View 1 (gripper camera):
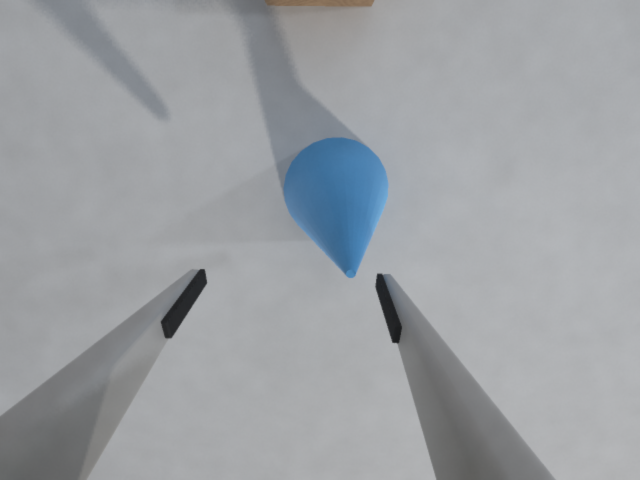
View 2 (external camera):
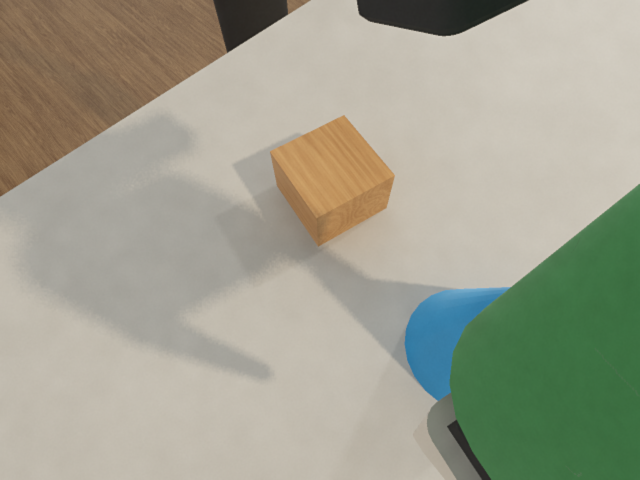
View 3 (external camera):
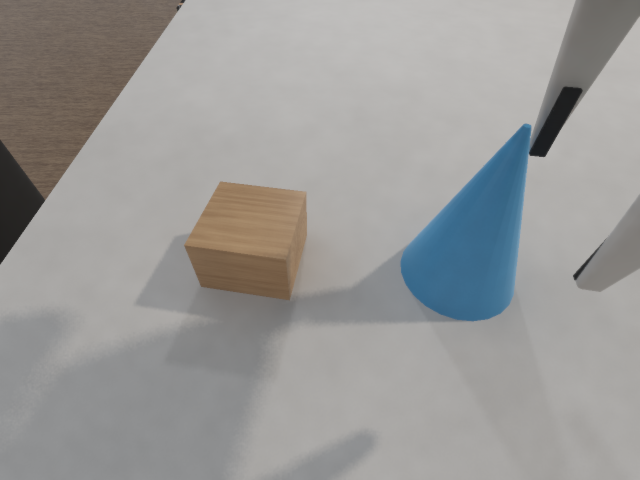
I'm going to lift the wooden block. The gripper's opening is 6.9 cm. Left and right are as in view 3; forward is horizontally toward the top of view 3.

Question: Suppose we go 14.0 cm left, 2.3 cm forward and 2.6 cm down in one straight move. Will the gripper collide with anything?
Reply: No.
